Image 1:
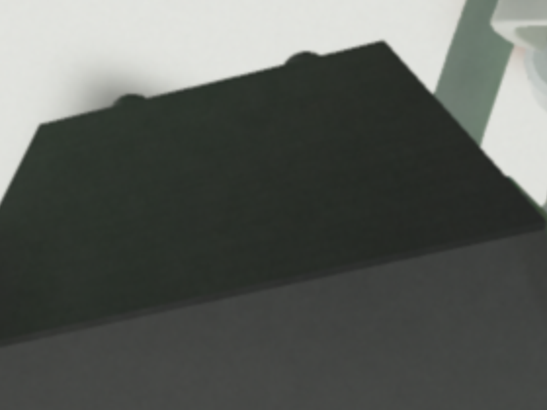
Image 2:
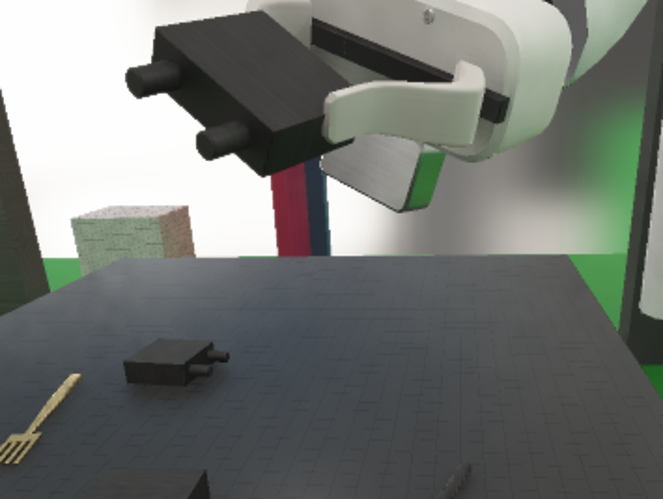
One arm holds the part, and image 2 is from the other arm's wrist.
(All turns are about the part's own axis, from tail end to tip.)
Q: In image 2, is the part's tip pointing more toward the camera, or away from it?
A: Toward
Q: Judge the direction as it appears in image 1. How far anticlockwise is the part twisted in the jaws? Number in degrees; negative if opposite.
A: 16.5
